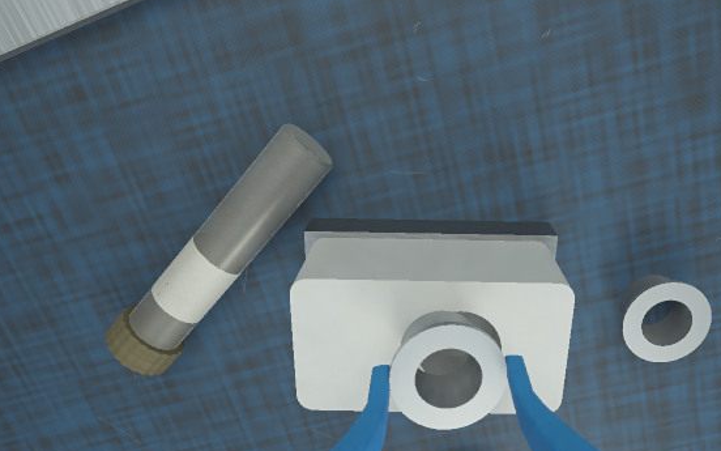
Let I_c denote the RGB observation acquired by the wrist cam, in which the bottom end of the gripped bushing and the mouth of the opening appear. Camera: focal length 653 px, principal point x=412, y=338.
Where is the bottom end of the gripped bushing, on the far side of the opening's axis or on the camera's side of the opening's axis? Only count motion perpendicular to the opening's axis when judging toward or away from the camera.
Camera's side
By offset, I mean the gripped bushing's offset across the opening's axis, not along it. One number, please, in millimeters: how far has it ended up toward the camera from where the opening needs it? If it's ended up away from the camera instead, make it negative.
+4 mm
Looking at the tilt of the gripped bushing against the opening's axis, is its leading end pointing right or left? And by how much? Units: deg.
Left, 5°
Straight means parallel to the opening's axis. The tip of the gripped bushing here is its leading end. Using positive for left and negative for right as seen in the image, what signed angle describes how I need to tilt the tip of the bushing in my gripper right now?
-5°
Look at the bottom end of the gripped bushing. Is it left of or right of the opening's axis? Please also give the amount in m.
Left, 0.005 m
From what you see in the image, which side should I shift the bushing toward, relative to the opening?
The right
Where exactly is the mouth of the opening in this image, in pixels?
x=459, y=350
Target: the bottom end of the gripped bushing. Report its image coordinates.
x=440, y=347
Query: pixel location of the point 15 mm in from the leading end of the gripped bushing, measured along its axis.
x=447, y=374
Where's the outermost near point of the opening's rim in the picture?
x=455, y=311
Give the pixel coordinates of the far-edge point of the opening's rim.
x=462, y=386
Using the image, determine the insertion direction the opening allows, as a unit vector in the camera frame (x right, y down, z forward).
[0.01, -0.43, 0.90]
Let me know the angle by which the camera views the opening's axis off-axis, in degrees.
26°
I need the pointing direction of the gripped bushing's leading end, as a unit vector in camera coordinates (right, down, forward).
[-0.08, -0.42, 0.90]
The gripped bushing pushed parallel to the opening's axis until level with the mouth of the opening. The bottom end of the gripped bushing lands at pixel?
x=439, y=339
